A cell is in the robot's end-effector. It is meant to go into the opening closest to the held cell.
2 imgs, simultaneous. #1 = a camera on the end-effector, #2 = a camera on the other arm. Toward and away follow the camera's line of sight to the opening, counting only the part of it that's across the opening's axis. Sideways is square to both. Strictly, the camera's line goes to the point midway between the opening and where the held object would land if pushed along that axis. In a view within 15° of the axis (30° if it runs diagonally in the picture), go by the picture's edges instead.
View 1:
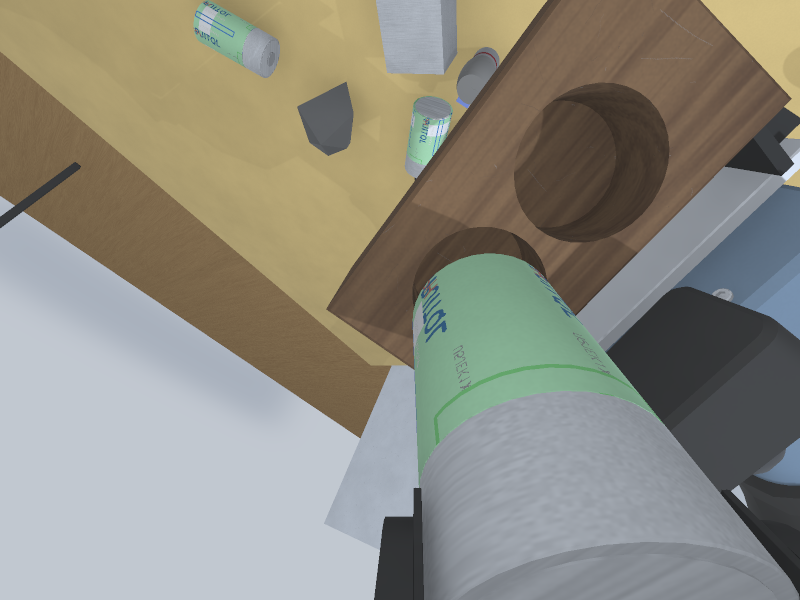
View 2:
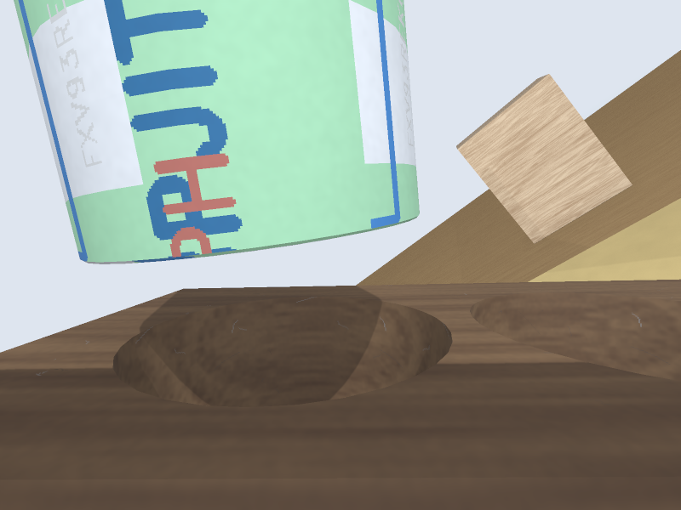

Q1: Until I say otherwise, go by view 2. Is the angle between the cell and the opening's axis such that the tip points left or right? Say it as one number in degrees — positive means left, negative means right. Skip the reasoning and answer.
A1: -6
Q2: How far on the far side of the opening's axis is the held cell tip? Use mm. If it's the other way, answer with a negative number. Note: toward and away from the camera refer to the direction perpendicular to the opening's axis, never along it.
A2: -0.4
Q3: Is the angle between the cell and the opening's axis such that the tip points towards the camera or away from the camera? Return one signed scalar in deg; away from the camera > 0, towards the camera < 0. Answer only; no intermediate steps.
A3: 5
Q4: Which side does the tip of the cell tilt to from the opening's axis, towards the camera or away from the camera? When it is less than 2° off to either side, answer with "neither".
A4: away
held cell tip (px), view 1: (482, 319)
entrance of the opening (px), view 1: (479, 294)
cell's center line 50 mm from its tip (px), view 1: (561, 531)
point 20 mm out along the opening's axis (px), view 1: (494, 324)
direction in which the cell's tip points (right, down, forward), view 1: [0.01, -0.45, 0.89]
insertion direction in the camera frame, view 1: [0.03, -0.33, 0.94]
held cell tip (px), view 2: (267, 232)
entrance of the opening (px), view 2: (294, 326)
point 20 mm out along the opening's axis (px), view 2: (288, 151)
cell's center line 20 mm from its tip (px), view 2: (237, 36)
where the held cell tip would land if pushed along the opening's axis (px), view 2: (271, 329)
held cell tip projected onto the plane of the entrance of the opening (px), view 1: (475, 303)
